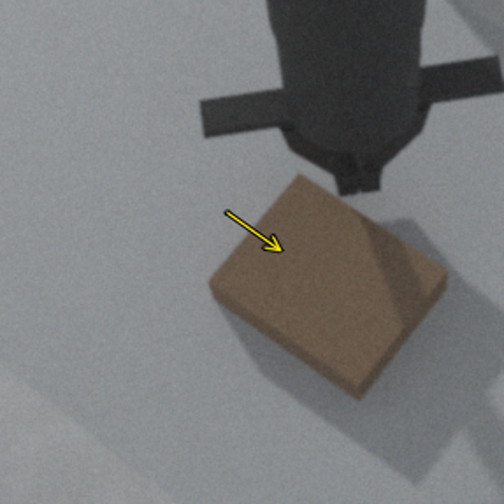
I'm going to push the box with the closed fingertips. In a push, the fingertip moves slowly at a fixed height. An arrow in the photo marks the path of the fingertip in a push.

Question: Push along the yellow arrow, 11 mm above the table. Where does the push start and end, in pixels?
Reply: From (227, 212) to (280, 250)

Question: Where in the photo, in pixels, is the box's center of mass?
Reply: (328, 285)

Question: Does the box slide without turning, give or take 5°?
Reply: Yes
